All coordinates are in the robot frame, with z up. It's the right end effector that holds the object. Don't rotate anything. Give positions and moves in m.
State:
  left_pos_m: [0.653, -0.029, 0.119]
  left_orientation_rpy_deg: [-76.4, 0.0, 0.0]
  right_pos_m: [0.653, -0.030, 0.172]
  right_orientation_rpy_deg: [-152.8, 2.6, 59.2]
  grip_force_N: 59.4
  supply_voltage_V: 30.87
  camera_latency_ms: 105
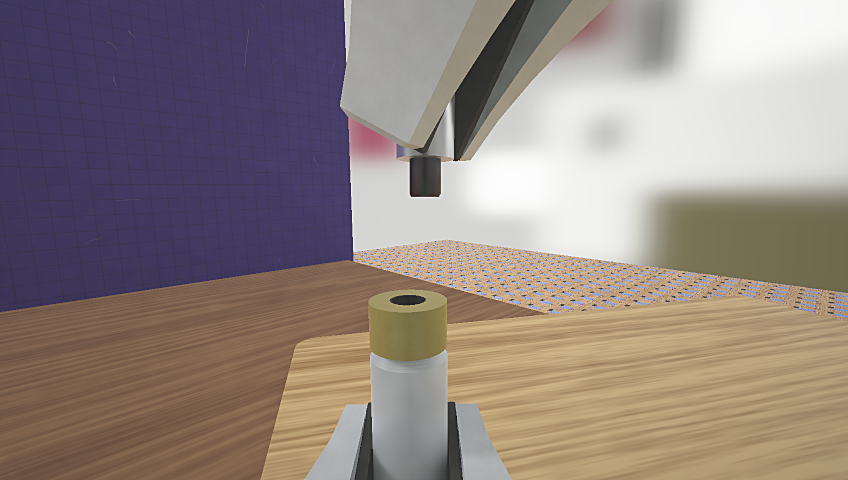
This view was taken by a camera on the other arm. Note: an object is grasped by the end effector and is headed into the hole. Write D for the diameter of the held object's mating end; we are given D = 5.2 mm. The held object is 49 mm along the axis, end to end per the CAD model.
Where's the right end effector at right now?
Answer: [0.653, -0.030, 0.172]
